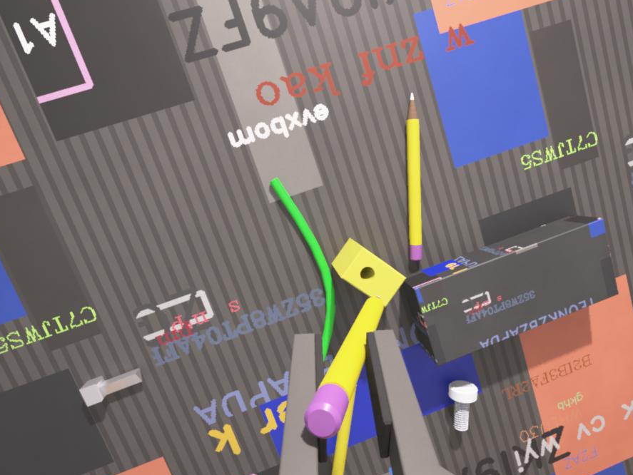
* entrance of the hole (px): (367, 274)
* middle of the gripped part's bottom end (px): (378, 296)
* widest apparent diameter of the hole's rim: 15 px
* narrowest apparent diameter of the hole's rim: 14 px
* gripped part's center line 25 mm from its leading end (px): (371, 312)
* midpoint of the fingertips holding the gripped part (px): (343, 348)
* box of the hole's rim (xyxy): [360, 266, 374, 281]
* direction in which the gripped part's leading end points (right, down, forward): [0.18, -0.11, 0.98]
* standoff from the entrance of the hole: 4.48 cm
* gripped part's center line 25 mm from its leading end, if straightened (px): (393, 313)
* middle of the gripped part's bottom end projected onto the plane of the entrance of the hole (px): (359, 275)
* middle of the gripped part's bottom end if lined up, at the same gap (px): (388, 295)
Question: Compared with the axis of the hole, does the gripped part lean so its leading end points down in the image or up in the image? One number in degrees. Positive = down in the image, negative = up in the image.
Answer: 1
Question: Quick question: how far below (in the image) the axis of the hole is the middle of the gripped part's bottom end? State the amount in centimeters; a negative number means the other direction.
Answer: 0.06
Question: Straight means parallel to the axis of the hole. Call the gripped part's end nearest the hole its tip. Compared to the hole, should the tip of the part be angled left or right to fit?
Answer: Left.
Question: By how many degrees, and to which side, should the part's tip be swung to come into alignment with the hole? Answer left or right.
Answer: 20 degrees, left
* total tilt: 20°
